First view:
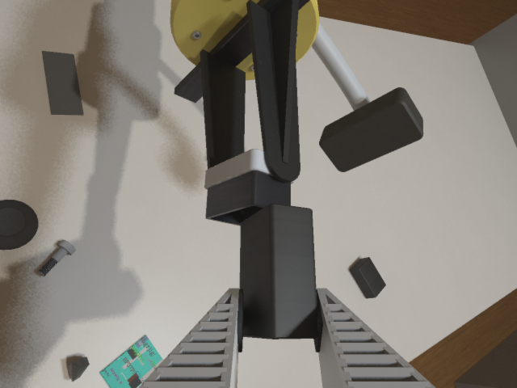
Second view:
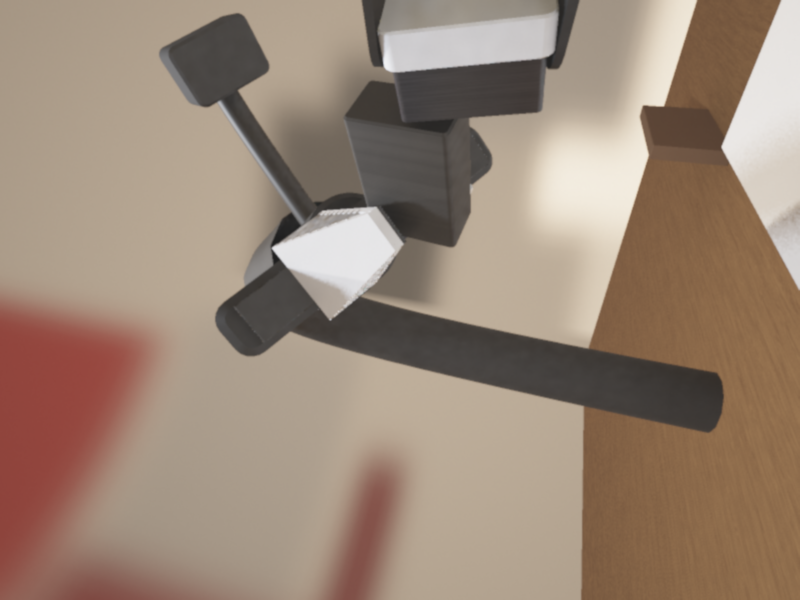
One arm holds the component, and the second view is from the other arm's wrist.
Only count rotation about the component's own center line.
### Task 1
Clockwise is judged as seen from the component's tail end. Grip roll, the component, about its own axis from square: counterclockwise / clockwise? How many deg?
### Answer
24° clockwise
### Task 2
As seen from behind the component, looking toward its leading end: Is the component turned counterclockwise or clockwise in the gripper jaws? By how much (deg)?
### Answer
24° clockwise
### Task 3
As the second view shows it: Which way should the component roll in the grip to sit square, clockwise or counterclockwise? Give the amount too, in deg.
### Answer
24° clockwise
